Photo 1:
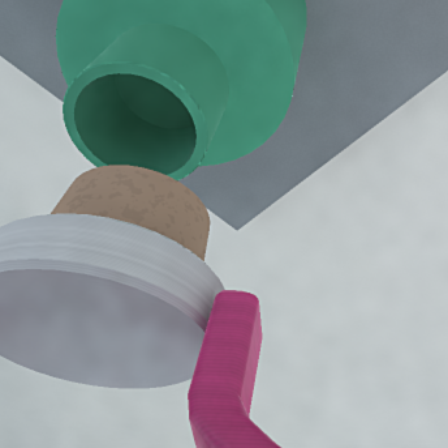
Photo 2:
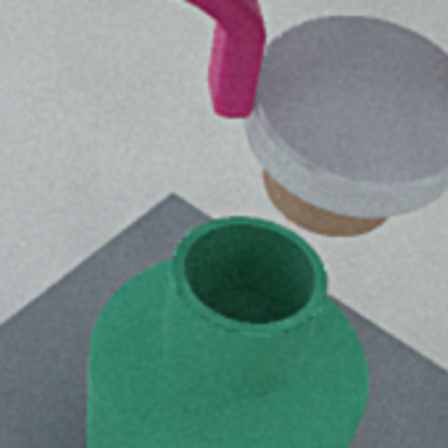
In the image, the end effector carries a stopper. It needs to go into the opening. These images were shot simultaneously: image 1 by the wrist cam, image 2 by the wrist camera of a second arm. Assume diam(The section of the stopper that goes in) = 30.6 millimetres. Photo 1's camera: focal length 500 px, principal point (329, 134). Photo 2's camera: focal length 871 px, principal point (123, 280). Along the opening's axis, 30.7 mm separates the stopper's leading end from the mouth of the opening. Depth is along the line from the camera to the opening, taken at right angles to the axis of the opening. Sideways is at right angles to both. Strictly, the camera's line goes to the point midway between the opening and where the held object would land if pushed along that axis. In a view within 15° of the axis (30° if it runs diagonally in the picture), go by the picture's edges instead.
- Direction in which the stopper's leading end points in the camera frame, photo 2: [-0.05, 0.50, 0.86]
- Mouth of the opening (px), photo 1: (135, 128)
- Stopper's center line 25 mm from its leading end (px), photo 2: (365, 99)
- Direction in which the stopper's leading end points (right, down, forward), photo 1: [0.04, -0.67, 0.74]
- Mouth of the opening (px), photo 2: (249, 271)
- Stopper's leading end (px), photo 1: (140, 214)
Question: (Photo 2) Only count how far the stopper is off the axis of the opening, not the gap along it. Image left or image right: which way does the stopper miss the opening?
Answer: Image right
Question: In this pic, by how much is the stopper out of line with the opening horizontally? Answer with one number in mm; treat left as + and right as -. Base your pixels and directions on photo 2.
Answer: -11.6 mm
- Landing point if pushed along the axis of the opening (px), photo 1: (182, 134)
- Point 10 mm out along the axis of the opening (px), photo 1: (120, 150)
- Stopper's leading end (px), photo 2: (330, 180)
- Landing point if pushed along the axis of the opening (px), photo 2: (300, 275)
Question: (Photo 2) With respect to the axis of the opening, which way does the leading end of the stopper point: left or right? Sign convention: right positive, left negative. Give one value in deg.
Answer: -3
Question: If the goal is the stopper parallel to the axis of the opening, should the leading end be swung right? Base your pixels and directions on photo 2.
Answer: Yes
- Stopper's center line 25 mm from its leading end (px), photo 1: (92, 330)
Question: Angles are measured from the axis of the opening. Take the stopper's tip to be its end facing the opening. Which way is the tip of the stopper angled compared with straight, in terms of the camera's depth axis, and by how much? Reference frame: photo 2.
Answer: Away from the camera, 9°
